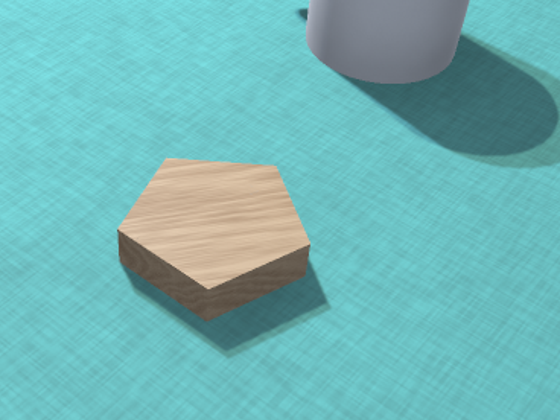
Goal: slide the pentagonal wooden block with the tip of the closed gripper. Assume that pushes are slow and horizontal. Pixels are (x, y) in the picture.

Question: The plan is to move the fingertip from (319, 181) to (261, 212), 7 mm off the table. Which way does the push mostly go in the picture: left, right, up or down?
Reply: left

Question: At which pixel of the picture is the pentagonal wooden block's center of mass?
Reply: (214, 231)

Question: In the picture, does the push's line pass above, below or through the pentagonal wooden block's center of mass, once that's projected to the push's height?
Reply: Through it

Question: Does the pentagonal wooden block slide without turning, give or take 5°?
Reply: Yes.
